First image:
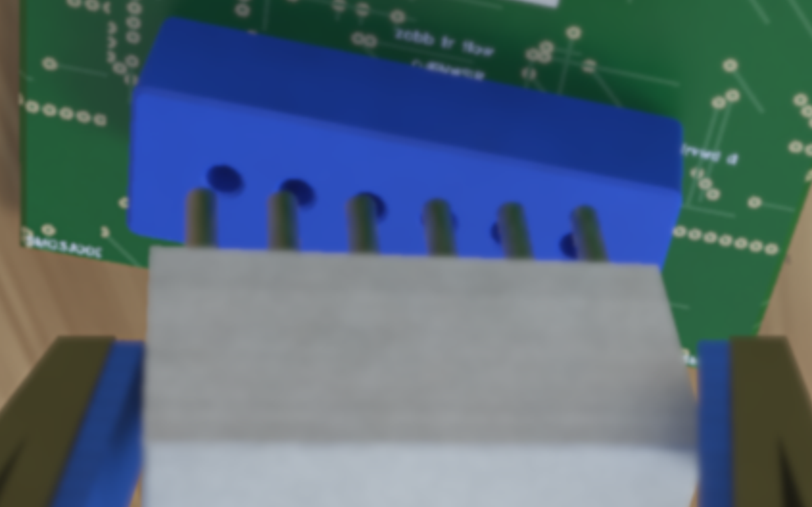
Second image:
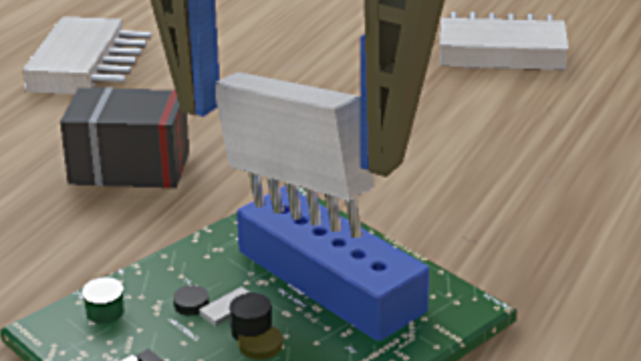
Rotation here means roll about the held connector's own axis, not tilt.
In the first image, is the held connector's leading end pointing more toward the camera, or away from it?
away
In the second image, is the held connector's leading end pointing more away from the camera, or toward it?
away
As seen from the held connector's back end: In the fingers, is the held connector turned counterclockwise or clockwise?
clockwise
